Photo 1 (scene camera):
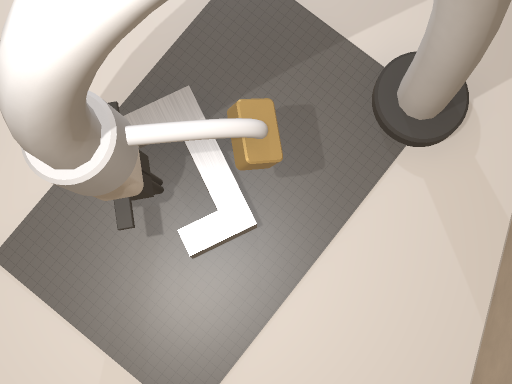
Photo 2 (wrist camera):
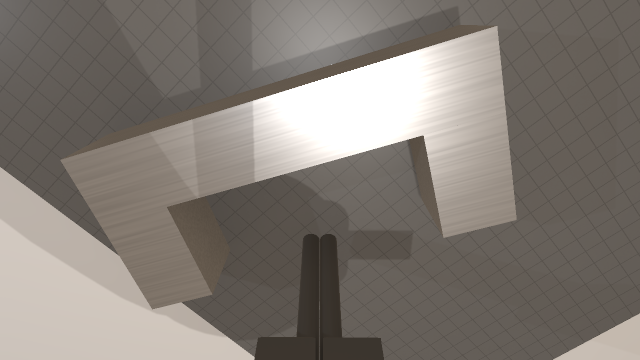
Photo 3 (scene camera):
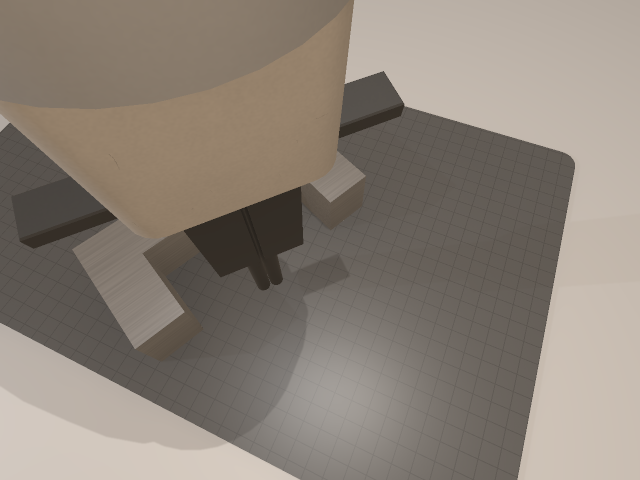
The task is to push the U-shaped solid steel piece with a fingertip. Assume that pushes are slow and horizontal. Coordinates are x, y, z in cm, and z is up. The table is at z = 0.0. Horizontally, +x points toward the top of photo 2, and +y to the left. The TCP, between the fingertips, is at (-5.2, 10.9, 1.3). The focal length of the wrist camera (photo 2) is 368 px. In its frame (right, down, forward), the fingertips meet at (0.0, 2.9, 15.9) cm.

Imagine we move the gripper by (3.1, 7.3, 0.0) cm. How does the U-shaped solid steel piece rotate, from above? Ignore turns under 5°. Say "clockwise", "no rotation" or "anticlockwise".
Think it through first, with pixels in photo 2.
The push goes from (319, 246) to (135, 179).
In photo 2, it goes mostly left.
The center of mass is at (291, 154).
The push's line passes below the center of mass.
Pushing left, below the center of mass, turns it clockwise.
Answer: clockwise

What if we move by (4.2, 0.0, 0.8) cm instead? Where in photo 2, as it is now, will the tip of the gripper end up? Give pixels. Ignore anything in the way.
(318, 160)
